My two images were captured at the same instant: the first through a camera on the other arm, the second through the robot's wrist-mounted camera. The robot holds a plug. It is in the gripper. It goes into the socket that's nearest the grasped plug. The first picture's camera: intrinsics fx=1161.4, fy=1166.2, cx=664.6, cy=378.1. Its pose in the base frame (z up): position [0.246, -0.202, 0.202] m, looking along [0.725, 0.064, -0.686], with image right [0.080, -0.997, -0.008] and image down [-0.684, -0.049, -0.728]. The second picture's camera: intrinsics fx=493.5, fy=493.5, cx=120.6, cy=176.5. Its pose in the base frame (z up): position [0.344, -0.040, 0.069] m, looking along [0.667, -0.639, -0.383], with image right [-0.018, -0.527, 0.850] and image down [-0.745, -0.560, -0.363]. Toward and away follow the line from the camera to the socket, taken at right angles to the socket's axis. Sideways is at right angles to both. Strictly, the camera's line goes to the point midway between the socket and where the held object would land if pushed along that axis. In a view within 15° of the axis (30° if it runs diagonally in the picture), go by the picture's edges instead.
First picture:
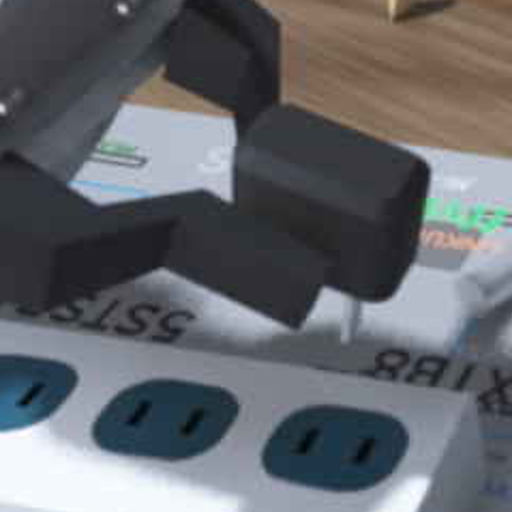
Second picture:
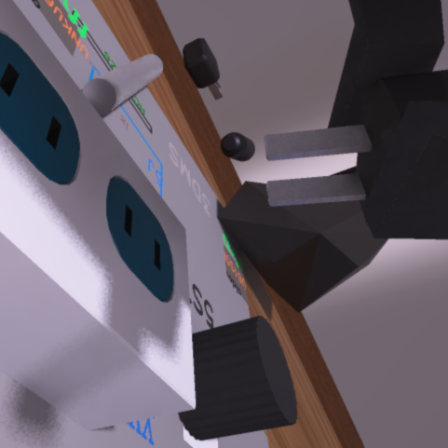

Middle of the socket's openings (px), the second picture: x=143, y=238
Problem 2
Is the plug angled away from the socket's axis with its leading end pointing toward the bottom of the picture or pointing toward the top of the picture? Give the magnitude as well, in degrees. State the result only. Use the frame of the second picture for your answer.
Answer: Up, 16 degrees
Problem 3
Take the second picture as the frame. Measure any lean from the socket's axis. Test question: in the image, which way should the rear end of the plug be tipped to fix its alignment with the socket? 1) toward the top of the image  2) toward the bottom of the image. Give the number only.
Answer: 1
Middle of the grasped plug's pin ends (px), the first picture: x=319, y=321
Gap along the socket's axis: 29.0 mm
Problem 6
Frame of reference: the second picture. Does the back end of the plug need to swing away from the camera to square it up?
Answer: No
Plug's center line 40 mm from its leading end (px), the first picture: x=333, y=170
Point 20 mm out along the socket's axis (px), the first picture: x=315, y=375
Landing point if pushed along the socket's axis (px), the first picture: x=348, y=425
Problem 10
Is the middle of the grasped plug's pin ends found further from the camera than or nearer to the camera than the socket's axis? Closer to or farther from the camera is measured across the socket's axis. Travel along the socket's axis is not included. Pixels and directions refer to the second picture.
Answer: Further
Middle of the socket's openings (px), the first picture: x=336, y=446
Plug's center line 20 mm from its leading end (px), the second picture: x=372, y=162
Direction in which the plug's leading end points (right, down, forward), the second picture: [-0.97, 0.09, 0.24]
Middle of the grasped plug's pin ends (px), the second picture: x=266, y=171
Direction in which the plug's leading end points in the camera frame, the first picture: [-0.29, 0.60, 0.75]
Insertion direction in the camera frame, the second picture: [-0.85, 0.36, 0.38]
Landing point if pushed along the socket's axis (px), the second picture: x=144, y=218
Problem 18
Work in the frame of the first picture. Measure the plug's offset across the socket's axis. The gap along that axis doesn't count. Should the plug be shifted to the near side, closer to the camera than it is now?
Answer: Yes
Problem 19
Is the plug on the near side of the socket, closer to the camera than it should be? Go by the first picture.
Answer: No
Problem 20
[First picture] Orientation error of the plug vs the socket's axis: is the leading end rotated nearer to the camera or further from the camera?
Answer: Further
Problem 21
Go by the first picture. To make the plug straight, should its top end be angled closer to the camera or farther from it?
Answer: It should be angled farther from the camera.
